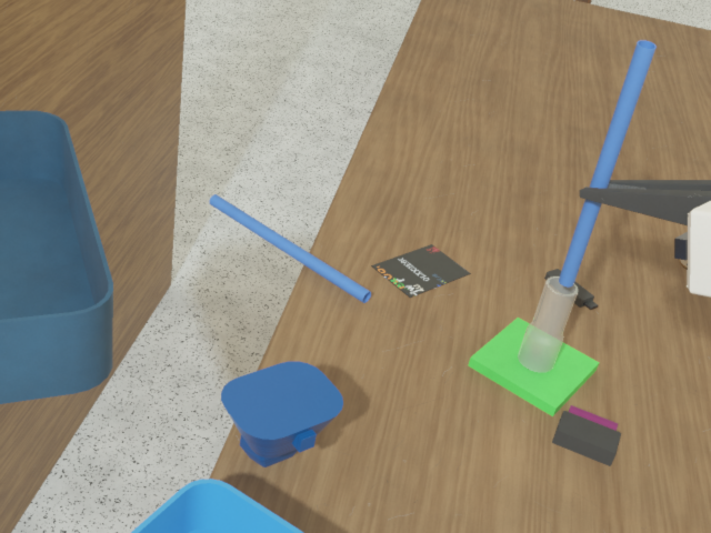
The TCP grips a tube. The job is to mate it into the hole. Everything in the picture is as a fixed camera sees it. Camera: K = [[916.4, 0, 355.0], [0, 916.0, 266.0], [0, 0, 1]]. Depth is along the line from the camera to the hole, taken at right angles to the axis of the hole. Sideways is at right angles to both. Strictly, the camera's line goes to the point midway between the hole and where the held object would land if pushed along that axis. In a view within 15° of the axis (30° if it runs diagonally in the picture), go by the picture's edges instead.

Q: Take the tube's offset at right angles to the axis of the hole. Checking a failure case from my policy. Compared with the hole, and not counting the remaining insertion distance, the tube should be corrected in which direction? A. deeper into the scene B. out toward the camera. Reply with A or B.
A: A

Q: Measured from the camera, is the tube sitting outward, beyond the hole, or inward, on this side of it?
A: Inward

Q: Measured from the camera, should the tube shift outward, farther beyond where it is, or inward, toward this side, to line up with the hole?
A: Outward

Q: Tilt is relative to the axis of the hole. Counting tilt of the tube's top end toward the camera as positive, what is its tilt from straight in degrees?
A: 7°

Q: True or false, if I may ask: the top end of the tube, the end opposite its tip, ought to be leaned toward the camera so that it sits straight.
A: False
